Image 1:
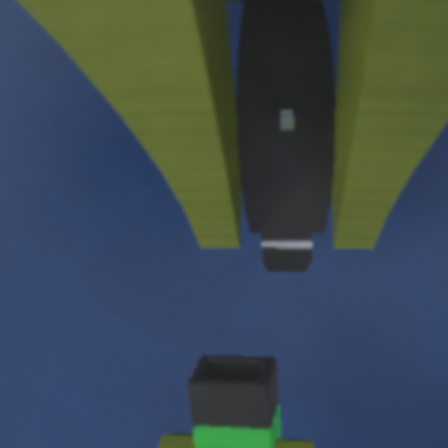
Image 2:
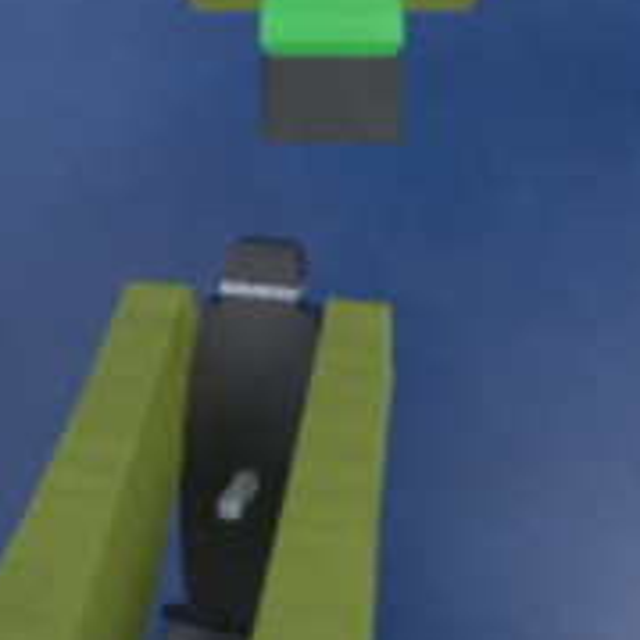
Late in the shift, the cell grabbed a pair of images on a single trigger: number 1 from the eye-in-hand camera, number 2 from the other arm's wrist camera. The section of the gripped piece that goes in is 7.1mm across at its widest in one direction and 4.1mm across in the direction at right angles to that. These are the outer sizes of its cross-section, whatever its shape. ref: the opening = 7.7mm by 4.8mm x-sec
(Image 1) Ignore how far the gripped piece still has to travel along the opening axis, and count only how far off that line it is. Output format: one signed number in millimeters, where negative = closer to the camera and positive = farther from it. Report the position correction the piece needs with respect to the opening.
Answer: -12.4
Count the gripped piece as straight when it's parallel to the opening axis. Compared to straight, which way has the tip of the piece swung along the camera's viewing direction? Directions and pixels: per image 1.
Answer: Toward the camera
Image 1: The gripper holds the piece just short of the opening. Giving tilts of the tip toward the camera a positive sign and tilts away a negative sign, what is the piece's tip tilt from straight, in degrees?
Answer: +5.5°
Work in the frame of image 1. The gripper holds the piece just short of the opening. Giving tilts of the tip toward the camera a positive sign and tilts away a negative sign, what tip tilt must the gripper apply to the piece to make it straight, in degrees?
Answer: -5.5°
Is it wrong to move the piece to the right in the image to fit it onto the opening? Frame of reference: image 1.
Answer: Yes
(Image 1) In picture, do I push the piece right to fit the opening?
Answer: No
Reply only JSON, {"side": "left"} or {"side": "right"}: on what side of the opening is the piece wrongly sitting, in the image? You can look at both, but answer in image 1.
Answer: {"side": "right"}
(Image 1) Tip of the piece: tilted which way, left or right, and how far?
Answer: 3.9° to the left
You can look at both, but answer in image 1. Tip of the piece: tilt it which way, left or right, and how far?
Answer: 3.9° to the right
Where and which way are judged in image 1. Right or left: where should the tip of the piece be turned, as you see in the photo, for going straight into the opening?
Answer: right
